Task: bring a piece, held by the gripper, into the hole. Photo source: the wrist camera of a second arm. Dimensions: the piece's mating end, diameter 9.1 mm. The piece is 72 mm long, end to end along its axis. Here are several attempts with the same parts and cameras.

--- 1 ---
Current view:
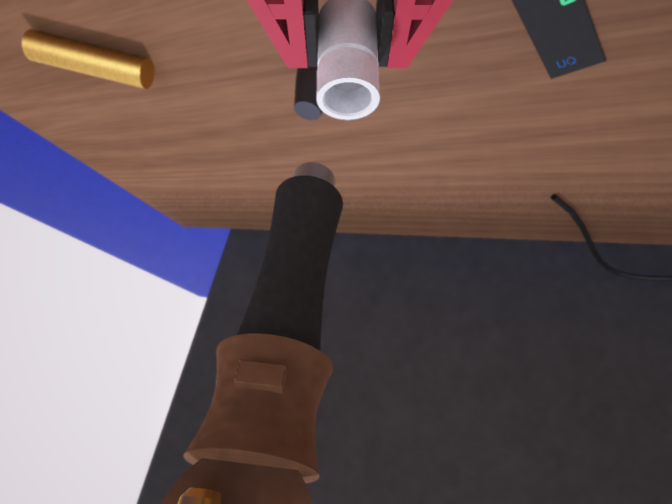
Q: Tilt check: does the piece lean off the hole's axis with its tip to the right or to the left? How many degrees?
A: Right, 7 degrees
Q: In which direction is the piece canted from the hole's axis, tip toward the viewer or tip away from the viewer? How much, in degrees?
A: Away, 19 degrees
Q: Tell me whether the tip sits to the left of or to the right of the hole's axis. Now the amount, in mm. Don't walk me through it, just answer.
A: Left, 7.2 mm

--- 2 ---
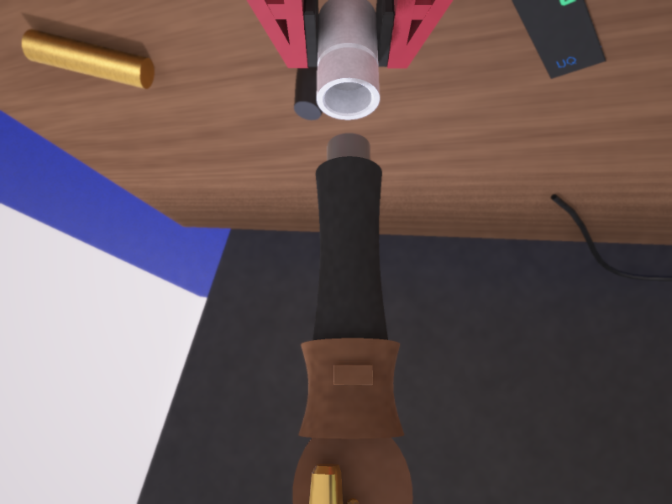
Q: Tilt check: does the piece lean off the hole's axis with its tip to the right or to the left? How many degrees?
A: 0 degrees
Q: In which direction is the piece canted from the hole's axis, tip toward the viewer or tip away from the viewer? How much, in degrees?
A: 0 degrees
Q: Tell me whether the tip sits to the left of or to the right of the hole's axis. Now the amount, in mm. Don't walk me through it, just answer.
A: 0.0 mm

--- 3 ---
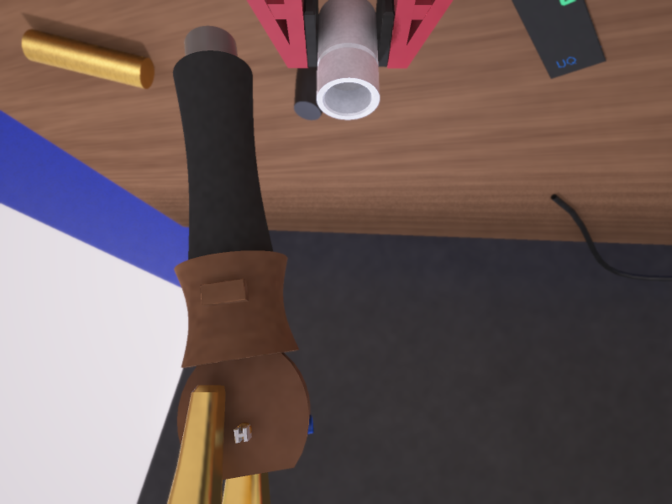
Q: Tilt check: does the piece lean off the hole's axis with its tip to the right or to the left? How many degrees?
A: Left, 9 degrees
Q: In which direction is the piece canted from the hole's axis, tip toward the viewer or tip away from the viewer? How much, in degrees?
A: Toward, 5 degrees
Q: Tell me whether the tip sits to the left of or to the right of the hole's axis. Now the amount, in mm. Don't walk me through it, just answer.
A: Left, 27.4 mm

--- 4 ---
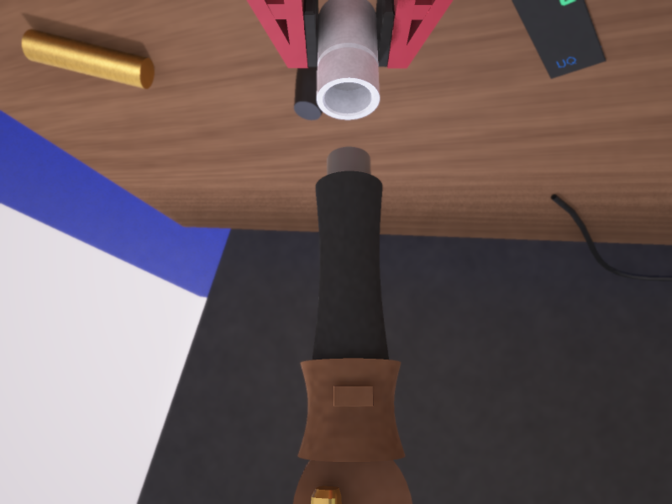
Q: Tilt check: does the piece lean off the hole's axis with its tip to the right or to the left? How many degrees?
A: 0 degrees
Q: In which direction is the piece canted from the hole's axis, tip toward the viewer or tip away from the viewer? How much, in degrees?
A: 0 degrees
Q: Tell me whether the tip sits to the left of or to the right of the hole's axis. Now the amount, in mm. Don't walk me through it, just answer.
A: 0.0 mm

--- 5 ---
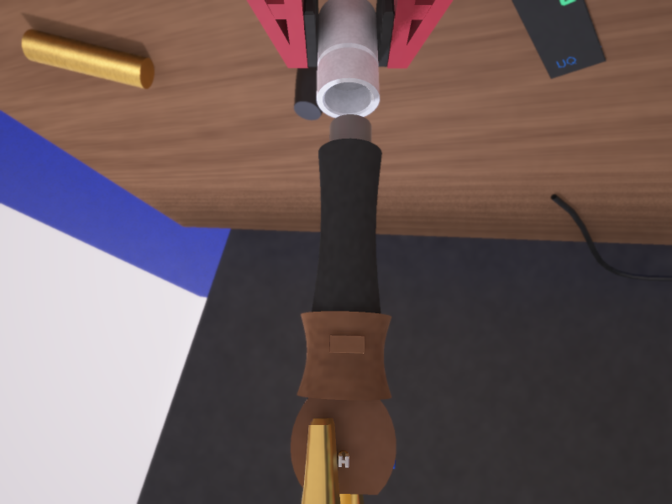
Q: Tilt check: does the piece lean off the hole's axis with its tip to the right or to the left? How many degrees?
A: Right, 2 degrees
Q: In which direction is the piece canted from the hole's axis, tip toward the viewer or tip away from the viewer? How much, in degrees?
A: Toward, 5 degrees
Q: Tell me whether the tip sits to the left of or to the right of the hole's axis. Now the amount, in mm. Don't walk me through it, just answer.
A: Right, 0.5 mm

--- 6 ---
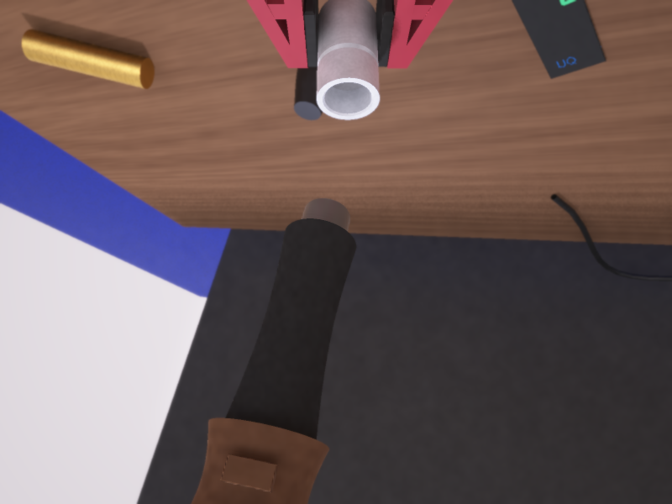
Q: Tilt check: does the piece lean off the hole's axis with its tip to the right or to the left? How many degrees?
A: Right, 11 degrees
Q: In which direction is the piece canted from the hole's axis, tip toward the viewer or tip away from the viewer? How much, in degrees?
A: Away, 14 degrees
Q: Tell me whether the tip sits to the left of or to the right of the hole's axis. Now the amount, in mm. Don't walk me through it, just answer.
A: Left, 4.2 mm

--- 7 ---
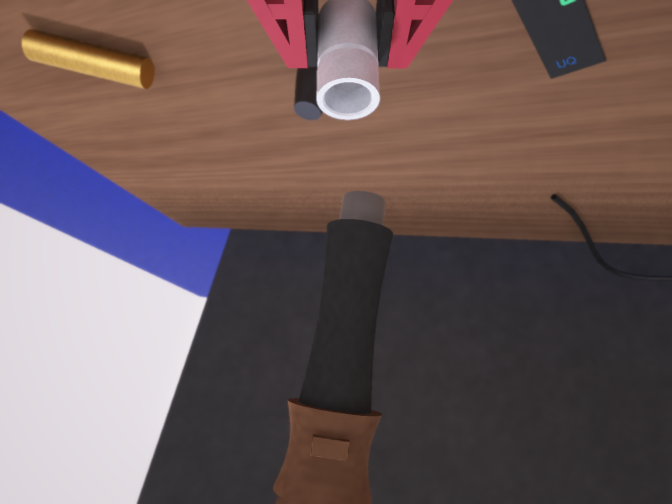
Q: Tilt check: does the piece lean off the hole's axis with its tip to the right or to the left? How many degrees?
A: Right, 9 degrees
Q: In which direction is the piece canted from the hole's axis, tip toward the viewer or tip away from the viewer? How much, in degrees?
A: Toward, 5 degrees
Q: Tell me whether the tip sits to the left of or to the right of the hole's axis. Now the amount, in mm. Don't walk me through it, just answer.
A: Right, 3.1 mm

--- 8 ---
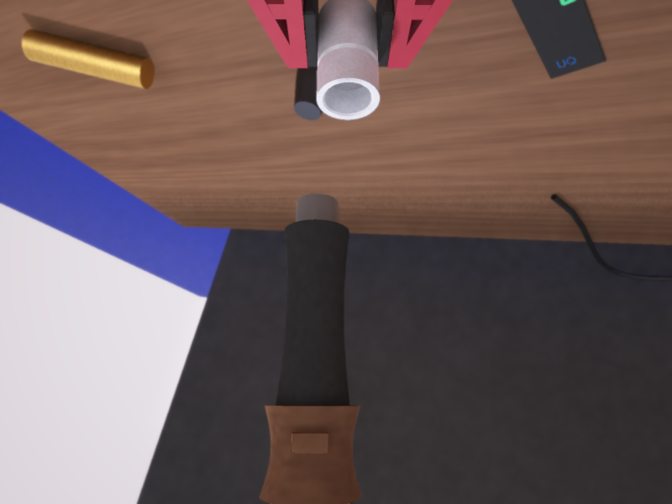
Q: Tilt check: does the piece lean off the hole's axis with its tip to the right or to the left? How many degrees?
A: 0 degrees
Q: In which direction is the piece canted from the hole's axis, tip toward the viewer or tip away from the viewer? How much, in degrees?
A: 0 degrees
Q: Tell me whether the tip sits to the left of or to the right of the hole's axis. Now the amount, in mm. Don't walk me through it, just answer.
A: Left, 6.5 mm
